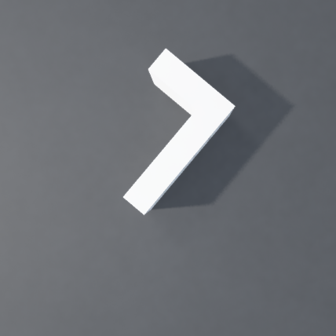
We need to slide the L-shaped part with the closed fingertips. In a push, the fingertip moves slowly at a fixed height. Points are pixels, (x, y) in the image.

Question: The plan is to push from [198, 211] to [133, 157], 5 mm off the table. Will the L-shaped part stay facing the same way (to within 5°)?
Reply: No
